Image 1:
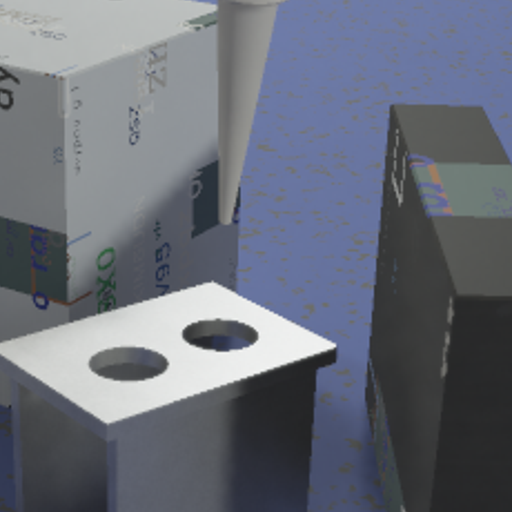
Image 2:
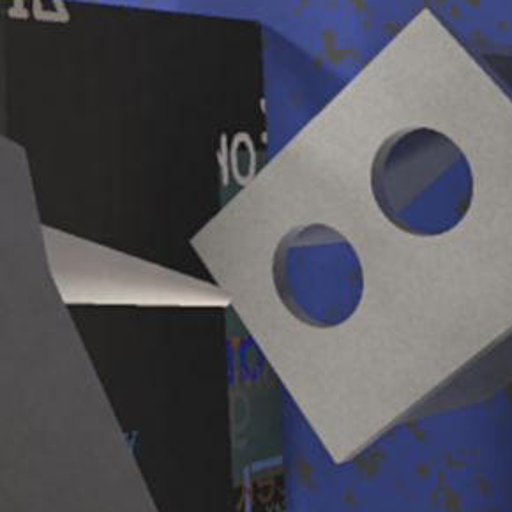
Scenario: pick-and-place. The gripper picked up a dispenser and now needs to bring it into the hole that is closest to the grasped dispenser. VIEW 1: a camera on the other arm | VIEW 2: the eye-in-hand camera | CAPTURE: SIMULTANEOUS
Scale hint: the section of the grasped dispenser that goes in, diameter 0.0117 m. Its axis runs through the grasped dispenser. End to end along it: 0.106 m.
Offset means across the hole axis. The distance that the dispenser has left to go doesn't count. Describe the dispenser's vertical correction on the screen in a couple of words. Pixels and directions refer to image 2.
Move it up

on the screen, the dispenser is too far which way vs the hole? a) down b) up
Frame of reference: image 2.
a

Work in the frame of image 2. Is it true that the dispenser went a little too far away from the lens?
Yes

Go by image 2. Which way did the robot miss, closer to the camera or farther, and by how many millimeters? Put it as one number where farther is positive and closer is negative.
+1 mm

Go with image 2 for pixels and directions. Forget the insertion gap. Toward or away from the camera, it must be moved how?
Toward the camera

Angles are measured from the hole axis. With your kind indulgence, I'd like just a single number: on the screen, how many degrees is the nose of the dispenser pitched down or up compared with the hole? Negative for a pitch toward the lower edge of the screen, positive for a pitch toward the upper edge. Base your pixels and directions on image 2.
-10.8°

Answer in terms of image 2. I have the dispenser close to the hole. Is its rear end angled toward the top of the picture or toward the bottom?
Top
